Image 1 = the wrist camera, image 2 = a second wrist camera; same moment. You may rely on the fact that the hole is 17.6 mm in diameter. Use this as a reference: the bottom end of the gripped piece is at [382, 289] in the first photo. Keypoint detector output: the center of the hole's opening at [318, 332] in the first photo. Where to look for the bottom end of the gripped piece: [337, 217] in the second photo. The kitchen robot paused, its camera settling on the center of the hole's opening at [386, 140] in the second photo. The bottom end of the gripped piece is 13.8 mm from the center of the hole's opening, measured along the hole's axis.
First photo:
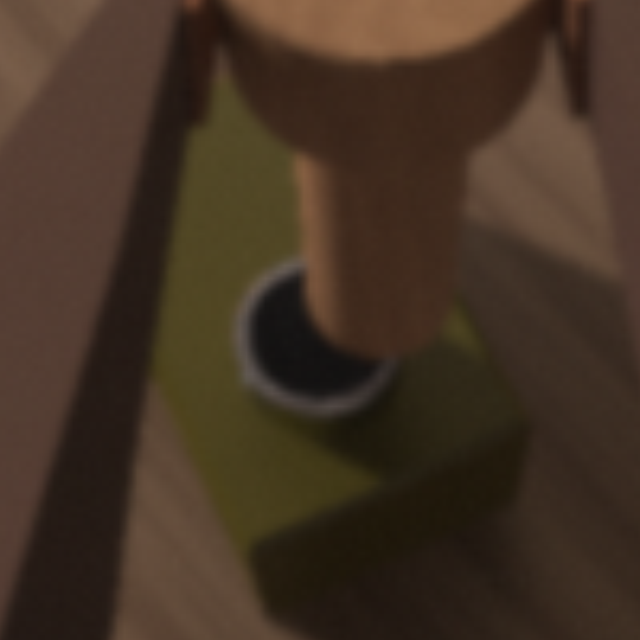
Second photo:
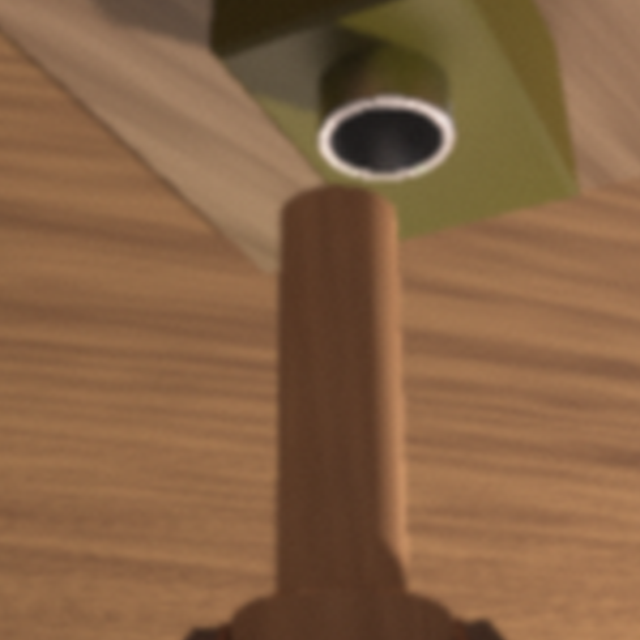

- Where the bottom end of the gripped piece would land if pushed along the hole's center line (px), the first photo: [383, 332]
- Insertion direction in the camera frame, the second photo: [-0.02, -0.95, 0.30]

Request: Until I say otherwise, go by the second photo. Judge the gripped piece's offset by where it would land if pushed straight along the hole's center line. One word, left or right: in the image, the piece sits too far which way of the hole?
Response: left

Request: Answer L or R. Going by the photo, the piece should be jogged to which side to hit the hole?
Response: R
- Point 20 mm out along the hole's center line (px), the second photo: [393, 253]

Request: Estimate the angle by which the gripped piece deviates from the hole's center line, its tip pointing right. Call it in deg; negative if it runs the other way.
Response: 1
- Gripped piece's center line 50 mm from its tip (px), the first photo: [384, 79]
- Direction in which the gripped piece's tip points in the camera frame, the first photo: [0.02, 0.58, 0.82]
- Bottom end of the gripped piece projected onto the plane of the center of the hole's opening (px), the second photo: [334, 141]
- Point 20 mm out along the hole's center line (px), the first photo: [310, 268]

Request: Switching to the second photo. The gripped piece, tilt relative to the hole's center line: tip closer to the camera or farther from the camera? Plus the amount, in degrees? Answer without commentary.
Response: 0°
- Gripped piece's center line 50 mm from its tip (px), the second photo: [341, 551]
